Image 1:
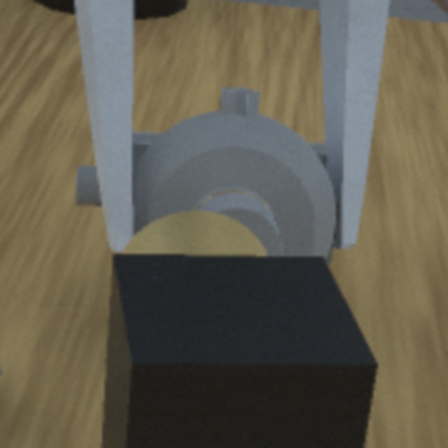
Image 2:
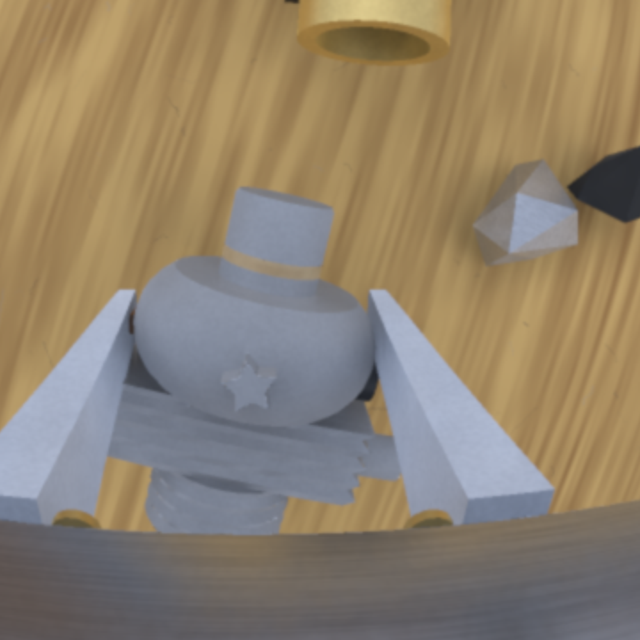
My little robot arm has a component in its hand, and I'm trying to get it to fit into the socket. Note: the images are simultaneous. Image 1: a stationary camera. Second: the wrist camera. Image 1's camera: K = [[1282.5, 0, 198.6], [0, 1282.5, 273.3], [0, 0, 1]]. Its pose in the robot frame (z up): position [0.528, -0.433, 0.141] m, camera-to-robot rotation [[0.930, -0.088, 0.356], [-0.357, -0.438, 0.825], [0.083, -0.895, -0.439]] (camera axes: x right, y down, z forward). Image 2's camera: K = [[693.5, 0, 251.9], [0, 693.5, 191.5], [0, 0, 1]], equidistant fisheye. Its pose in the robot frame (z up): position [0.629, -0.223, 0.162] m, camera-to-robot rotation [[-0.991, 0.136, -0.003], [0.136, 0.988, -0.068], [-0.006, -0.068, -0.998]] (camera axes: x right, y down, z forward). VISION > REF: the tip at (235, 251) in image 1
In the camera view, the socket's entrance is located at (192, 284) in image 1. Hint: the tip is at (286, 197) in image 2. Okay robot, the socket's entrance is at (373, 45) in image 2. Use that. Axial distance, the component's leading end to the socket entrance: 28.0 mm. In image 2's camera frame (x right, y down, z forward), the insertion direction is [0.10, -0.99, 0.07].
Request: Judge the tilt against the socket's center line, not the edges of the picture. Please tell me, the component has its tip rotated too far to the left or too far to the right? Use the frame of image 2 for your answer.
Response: Too far to the right.
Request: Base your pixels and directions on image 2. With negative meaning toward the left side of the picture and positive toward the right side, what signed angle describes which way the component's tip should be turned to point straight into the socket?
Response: -8°
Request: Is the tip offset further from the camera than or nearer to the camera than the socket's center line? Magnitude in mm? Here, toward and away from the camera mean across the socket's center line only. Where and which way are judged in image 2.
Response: 5.7 mm further
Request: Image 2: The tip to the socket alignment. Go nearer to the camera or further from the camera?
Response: nearer
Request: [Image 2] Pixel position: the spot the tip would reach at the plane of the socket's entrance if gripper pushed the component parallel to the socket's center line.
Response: (299, 47)
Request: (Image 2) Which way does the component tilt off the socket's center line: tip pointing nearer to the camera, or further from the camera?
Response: nearer
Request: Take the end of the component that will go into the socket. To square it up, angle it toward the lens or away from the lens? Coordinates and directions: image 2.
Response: Away from the lens
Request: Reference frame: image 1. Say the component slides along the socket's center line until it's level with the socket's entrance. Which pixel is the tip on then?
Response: (261, 320)
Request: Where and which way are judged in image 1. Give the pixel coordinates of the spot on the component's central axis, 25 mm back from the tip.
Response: (229, 218)
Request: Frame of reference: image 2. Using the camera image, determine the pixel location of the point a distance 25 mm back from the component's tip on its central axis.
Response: (256, 328)
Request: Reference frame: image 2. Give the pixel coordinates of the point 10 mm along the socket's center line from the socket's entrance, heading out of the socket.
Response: (369, 99)
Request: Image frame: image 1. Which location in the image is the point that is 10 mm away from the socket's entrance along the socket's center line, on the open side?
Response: (184, 258)
